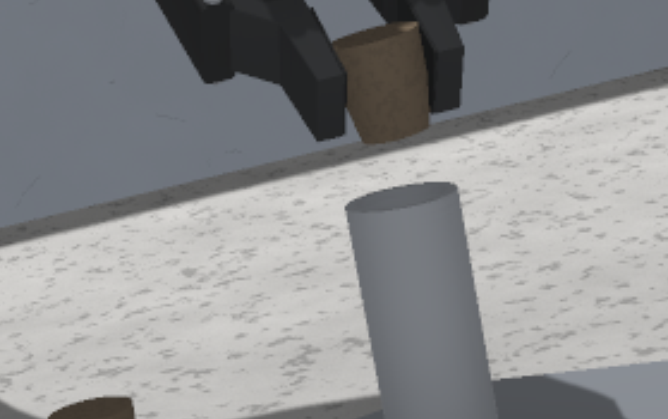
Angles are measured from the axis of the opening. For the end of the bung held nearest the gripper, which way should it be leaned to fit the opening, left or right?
right

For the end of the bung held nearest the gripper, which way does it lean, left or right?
left

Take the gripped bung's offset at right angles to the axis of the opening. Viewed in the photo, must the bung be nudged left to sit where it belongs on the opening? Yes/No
Yes

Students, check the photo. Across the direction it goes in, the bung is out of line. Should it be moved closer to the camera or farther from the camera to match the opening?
Closer

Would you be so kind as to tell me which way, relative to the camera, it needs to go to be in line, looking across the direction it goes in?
Toward the camera

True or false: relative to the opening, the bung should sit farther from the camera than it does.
False
